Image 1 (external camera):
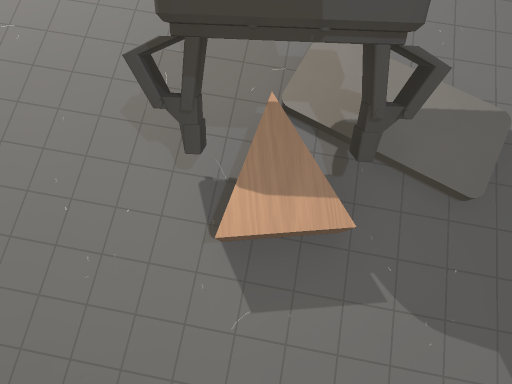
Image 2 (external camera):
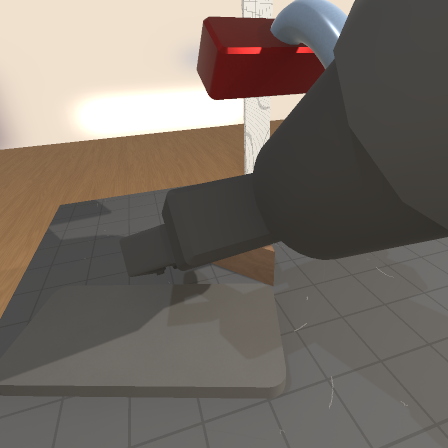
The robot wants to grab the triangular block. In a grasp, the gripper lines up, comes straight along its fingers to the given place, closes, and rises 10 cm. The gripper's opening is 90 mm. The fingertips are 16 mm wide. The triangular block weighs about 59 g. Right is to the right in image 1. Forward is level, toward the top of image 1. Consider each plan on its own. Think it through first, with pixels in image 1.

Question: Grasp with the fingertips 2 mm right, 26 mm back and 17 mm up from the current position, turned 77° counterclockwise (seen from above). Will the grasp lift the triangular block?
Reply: Open fingertips: (262, 273) and (304, 113)
Their height above the table: 40 mm
Way in: clear.
Between the pads: nothing. They close 6 mm to the side of it.
Answer: No

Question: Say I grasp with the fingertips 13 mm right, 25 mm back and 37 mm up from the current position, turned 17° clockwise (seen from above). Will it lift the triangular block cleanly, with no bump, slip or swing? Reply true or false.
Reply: Open fingertips: (222, 144) and (407, 206)
Their height above the table: 59 mm
Way in: clear.
Between the pads: nothing. They close 32 mm to the side of it.
Answer: false
